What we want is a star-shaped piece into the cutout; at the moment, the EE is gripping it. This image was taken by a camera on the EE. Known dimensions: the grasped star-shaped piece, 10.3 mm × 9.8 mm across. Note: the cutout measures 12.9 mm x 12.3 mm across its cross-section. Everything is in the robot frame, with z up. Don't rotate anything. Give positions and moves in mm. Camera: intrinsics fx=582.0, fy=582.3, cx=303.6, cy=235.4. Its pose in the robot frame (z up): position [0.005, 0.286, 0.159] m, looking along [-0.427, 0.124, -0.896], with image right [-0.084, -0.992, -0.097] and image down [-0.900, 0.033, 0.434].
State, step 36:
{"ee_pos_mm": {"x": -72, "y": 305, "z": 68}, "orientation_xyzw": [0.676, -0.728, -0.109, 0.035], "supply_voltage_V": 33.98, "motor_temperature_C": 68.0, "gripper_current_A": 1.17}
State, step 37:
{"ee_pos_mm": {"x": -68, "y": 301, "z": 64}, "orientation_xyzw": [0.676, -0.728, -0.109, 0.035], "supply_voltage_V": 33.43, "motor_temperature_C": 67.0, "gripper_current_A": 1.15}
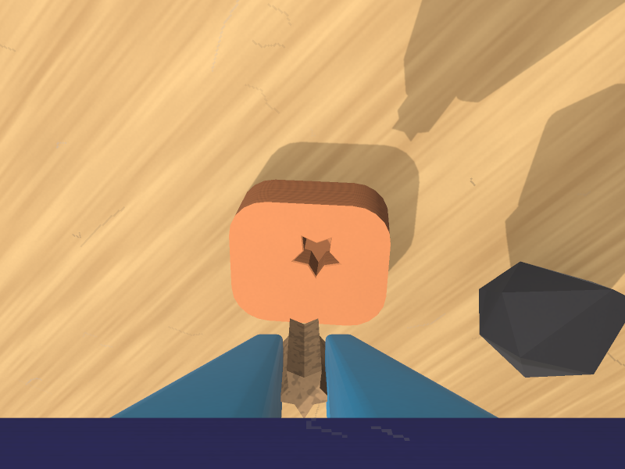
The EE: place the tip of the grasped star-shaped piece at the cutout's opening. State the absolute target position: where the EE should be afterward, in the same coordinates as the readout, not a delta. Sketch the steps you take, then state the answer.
Now at {"x": -68, "y": 301, "z": 64}
Move by {"x": 2, "y": 0, "z": -35}
x: -68 + 2 = -66
y: 301 + 0 = 301
z: 64 - 35 = 29
Answer: {"x": -66, "y": 301, "z": 29}
